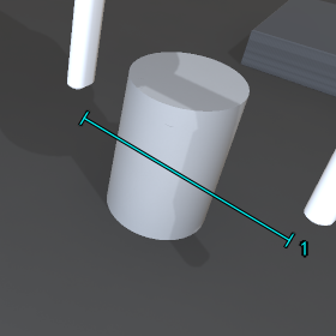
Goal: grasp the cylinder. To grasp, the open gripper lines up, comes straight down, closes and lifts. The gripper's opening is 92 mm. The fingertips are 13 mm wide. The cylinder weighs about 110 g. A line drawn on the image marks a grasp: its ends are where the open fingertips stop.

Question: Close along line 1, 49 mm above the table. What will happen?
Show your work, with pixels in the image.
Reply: Open fingertips: (84, 118) and (289, 240)
Way in: clear.
The fingers overlap it by 21 mm from their tips.
They only catch its edge, so the first finger pushes it aside.
Answer: A finger catches its edge, and pushes it aside.
